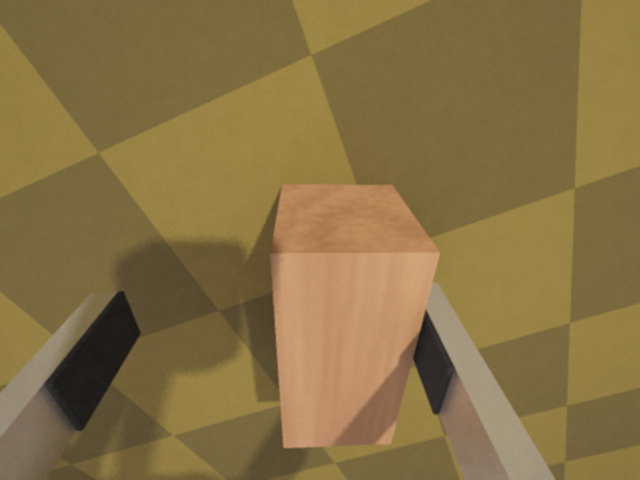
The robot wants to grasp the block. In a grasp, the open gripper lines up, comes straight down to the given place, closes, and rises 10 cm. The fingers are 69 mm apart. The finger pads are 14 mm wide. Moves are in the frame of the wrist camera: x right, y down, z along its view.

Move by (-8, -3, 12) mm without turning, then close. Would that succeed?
No
